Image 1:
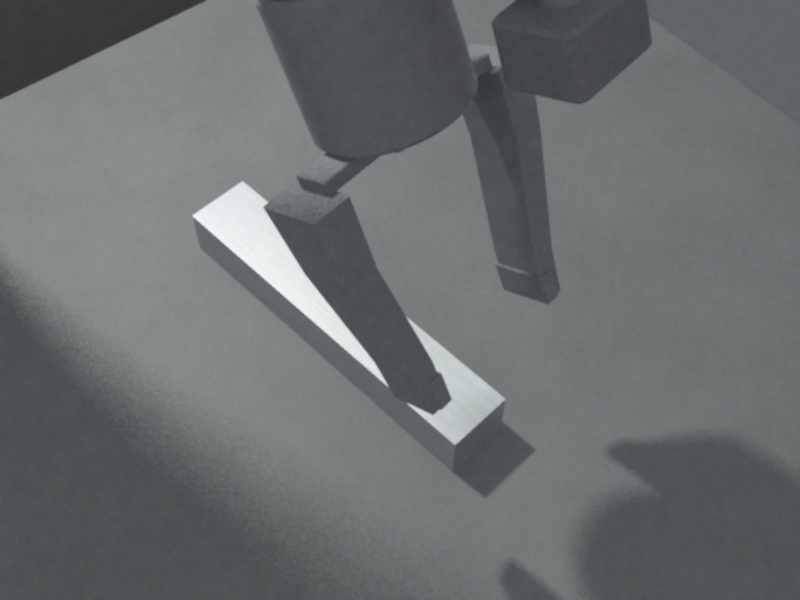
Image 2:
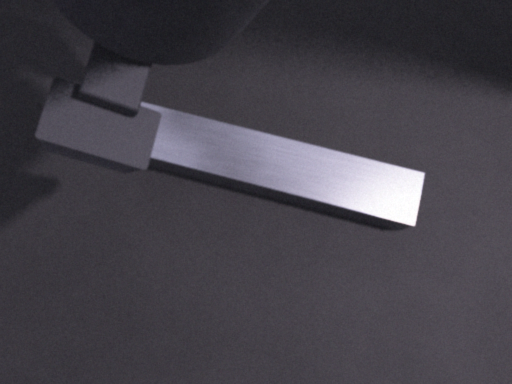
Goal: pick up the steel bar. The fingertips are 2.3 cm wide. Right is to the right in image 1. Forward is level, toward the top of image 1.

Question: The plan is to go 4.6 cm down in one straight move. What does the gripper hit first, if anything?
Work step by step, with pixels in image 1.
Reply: Path of the gripper's tip: (479, 342) to (472, 397)
Height above the table: 8.9 cm to 4.3 cm
Nothing is in the way.
Answer: Nothing
